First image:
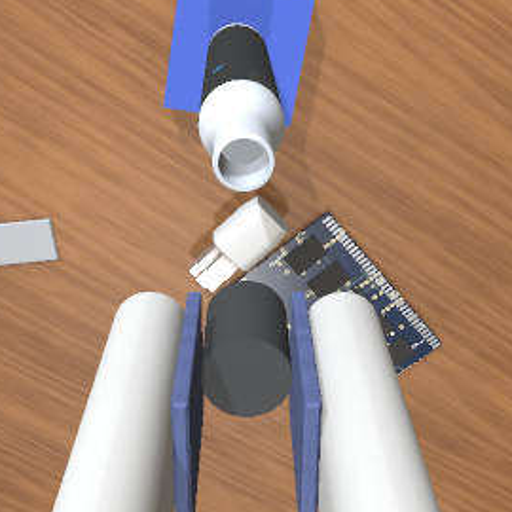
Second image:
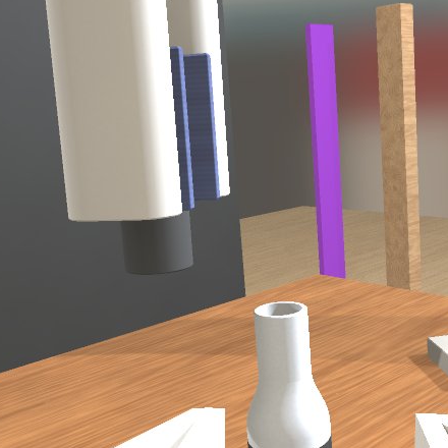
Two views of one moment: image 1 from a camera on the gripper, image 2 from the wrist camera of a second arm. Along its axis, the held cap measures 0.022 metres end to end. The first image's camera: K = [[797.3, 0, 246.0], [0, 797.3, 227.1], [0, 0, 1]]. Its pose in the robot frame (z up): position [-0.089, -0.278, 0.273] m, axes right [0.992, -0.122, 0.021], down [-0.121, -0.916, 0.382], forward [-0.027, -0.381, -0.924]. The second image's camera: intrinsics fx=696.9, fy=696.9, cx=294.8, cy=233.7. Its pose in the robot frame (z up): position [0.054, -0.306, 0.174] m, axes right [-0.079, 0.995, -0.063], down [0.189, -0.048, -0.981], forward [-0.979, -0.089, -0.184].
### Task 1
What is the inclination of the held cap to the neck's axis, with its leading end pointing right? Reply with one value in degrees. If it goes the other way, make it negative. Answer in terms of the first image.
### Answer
1

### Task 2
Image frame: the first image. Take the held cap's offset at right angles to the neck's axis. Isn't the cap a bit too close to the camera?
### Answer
No
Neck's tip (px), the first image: (243, 163)
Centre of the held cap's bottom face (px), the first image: (246, 316)
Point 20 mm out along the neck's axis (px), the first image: (245, 200)
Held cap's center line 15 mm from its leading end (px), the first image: (246, 357)
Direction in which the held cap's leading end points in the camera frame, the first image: [0.00, -0.37, 0.93]
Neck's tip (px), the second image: (280, 309)
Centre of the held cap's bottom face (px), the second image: (159, 267)
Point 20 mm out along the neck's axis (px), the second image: (274, 219)
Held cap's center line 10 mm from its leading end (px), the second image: (155, 223)
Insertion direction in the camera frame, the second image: [0.06, 0.98, 0.18]
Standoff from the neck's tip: 9.9 mm
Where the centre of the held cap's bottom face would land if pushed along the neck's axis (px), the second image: (163, 309)
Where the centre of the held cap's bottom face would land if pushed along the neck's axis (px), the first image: (245, 292)
